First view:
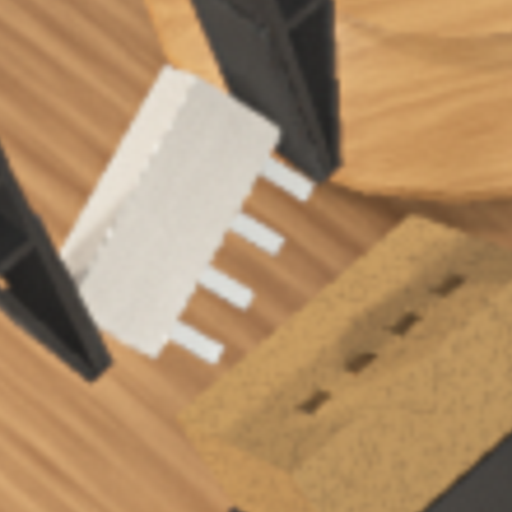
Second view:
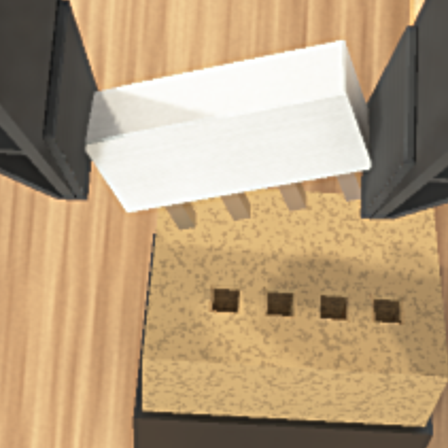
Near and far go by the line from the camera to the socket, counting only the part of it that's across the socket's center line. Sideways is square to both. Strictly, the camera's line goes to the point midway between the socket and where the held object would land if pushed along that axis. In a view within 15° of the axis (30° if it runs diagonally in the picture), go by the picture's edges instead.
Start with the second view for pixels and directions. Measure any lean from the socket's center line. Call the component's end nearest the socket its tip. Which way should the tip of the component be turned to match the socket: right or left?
Left
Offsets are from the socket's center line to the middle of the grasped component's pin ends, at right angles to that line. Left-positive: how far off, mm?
8.0 mm
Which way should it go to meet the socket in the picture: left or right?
Right
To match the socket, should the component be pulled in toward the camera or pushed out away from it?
Pulled in
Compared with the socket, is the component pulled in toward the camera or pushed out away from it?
Pushed out
